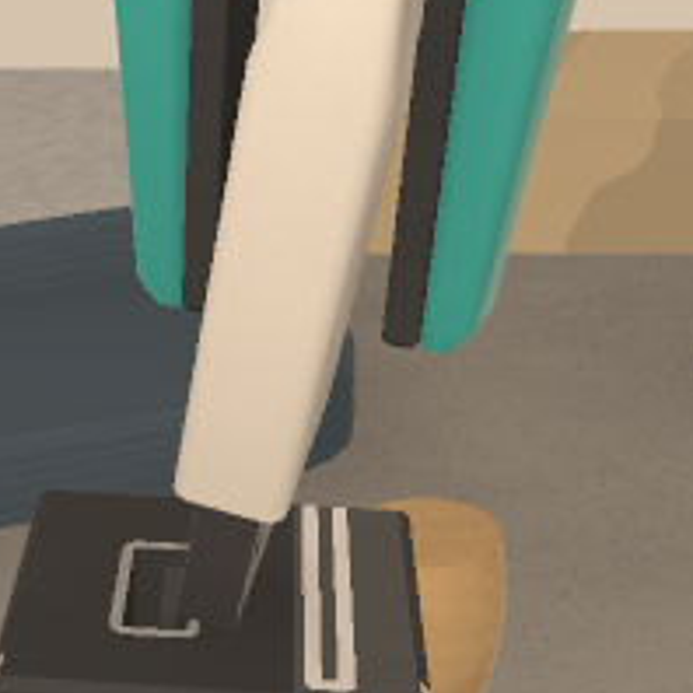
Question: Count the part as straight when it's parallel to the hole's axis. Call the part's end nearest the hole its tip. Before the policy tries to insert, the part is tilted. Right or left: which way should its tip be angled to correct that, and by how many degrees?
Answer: Right, 5 degrees
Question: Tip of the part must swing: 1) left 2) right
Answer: 2
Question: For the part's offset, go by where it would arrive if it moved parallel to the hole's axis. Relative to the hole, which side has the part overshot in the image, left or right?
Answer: Right
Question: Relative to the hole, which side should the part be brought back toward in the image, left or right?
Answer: Left
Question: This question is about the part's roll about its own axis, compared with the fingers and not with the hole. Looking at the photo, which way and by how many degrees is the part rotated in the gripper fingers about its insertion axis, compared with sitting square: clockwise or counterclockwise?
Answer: counterclockwise, 7°
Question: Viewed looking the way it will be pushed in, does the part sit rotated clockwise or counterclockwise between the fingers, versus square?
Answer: counterclockwise
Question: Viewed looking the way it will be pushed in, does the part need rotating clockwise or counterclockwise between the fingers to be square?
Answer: clockwise
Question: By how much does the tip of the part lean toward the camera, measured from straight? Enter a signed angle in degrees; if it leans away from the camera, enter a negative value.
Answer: -15°
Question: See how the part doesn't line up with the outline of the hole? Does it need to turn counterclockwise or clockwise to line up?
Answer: counterclockwise
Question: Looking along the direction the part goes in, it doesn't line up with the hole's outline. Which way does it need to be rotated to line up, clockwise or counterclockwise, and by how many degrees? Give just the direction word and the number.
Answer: counterclockwise 11
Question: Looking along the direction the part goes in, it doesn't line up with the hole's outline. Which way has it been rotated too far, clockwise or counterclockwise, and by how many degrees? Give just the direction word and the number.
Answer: clockwise 11
